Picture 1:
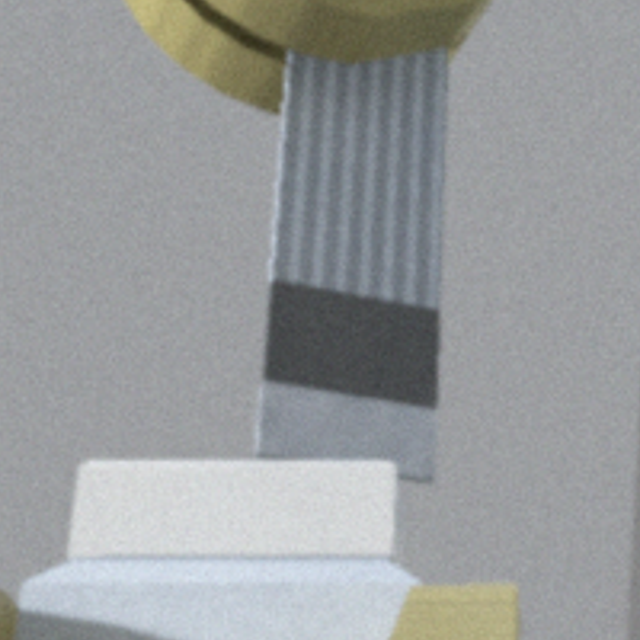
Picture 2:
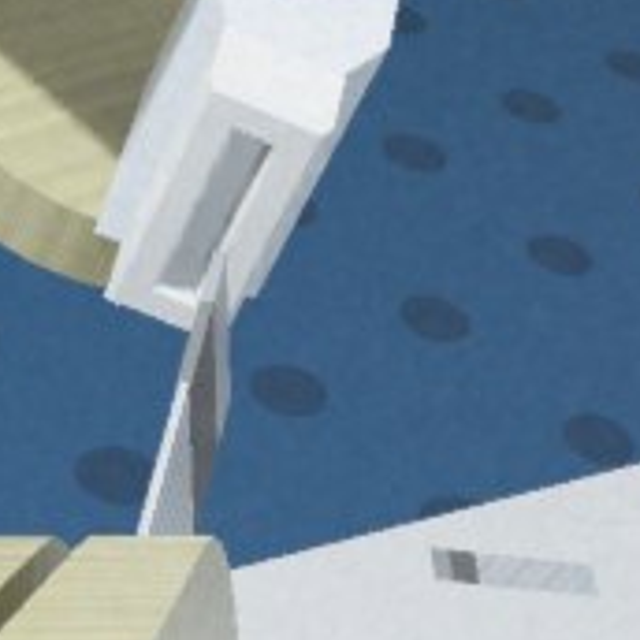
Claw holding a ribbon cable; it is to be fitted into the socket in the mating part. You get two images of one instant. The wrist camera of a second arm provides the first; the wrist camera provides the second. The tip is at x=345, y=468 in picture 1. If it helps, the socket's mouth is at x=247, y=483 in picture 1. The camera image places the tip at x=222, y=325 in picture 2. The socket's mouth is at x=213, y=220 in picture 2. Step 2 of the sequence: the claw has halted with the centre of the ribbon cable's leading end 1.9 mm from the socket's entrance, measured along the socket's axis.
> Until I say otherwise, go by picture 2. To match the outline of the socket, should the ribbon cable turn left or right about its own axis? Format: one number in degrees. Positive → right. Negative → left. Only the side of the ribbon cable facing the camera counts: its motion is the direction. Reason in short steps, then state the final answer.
Across its tip, its midline runs from x=215, y=324 to x=228, y=325
Matched to the socket, that would run from x=216, y=322 to x=228, y=327
So it's rolled about 22° left
So: 22
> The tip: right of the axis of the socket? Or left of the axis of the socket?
Right
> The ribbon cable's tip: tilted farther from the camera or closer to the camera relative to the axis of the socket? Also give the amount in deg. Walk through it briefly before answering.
If it were straight, the ribbon cable would be seen about 40° from end-on
It's seen about 40° from end-on
Its back end leans 40 - 40 = 0°
So: 0°
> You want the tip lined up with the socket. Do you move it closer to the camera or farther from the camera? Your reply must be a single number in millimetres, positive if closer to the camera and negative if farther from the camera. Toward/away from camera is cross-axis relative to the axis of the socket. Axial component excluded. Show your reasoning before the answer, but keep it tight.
Picture 2: tip at x=222, y=325, socket at x=213, y=220
Picture 1: tip at x=345, y=468, socket at x=247, y=483
Let g be the gap along the axis, d the offset away from picture 2's camera, and s the offset to the right in picture 2
s ≈ 1.8 mm
In picture 2 it looks 5.0 mm out along the axis: 0.61 g + 0.79 d - 0.01 s = 5.0
In picture 1 it looks 1.1 mm out along the axis: 0.93 g - 0.38 s = 1.1
Solving: g = 1.9 mm, d = 4.9 mm
So: 4.9
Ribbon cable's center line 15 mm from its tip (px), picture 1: x=360, y=217
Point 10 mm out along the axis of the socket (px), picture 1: x=262, y=306
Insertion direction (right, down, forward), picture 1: [0.00, 0.88, -0.48]
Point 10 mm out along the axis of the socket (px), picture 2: x=177, y=347
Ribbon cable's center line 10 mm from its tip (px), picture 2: x=186, y=459
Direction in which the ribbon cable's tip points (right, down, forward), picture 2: [0.06, -0.58, 0.81]
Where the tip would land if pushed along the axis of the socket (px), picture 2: x=228, y=302
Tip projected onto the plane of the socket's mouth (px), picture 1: x=343, y=502
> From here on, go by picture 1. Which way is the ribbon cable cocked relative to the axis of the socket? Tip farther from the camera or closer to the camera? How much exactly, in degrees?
0°
